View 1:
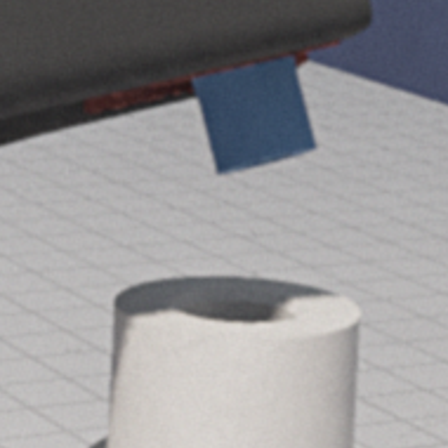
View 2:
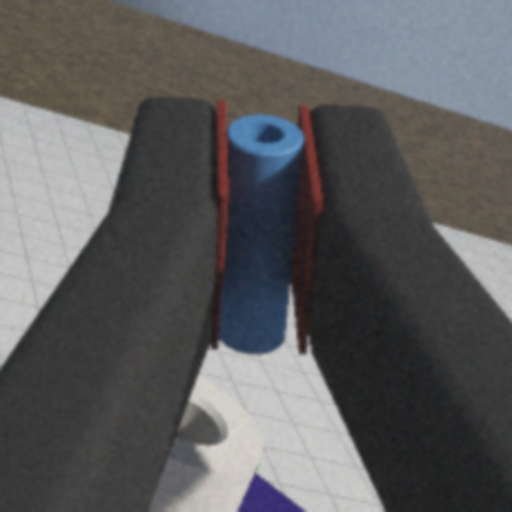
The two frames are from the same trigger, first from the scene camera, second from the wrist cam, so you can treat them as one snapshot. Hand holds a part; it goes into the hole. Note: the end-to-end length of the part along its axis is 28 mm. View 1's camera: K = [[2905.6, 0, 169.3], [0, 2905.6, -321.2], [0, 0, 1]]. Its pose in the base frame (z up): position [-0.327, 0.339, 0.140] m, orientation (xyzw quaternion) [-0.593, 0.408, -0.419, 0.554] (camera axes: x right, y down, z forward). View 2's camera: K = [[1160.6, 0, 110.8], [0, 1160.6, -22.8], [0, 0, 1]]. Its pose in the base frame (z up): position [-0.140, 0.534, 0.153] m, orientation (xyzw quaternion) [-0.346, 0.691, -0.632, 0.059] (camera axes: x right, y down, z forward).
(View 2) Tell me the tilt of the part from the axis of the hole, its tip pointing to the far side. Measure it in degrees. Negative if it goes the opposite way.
17
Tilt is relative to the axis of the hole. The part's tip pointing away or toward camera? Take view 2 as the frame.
away
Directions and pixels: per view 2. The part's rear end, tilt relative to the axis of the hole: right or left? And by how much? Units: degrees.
left, 15°
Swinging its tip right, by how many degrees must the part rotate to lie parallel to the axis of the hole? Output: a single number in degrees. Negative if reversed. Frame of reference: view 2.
-15
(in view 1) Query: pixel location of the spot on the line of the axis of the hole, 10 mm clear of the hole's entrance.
(242, 187)
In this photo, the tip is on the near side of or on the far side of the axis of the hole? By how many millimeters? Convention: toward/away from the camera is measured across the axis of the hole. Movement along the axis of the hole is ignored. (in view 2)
far side, 2 mm
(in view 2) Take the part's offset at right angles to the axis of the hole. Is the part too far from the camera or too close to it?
Too far from the camera, by 2 mm.
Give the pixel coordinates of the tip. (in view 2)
(250, 330)
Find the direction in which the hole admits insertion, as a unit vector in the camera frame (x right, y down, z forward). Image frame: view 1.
[-0.04, 1.00, 0.04]
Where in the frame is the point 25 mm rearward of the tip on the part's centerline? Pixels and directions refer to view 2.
(263, 155)
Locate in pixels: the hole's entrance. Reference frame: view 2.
(185, 414)
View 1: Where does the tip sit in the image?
(267, 161)
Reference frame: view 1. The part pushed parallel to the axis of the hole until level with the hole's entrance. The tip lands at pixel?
(260, 316)
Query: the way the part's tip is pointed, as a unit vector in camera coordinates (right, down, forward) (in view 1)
[0.25, 0.94, -0.23]
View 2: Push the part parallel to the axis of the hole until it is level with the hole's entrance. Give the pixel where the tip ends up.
(211, 419)
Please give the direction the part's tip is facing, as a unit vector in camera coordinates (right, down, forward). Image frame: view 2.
[-0.01, 0.92, 0.39]
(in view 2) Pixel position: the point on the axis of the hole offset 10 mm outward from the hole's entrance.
(215, 345)
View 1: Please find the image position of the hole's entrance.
(237, 305)
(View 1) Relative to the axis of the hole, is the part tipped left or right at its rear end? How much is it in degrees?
left, 17°
